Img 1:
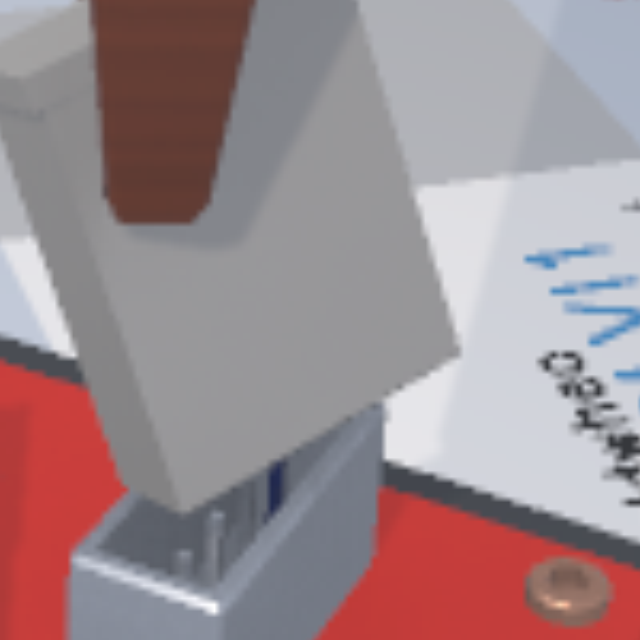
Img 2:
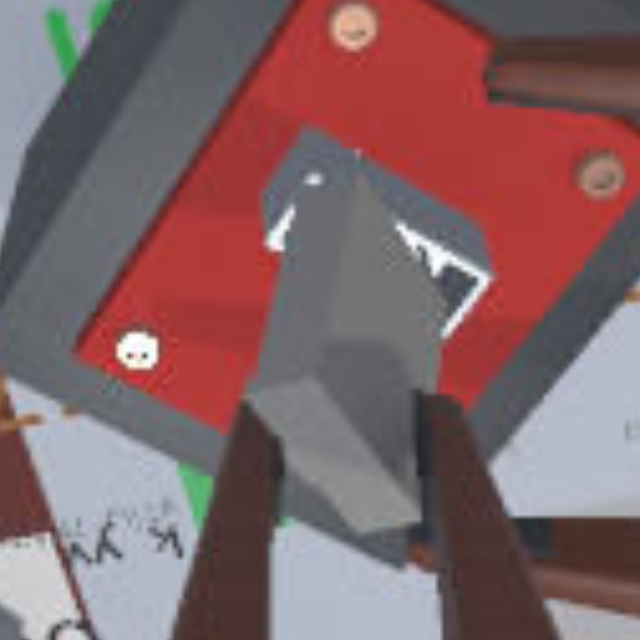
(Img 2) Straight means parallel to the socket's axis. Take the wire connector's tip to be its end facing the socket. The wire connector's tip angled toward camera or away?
toward
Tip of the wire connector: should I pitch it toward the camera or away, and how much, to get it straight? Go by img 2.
Away, 16.8°
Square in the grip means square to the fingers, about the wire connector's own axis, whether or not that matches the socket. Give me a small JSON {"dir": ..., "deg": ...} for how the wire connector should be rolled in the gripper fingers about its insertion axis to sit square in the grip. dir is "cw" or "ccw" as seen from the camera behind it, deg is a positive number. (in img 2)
{"dir": "cw", "deg": 29.5}
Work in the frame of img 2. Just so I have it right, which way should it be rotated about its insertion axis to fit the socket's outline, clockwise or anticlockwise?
Anticlockwise
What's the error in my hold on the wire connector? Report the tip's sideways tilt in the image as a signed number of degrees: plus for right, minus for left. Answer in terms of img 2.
13.8°
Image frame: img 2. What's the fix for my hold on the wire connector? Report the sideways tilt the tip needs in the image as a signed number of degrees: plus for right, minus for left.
-13.8°
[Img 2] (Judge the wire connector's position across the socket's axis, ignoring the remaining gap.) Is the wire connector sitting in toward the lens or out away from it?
in
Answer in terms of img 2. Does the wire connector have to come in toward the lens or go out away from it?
out
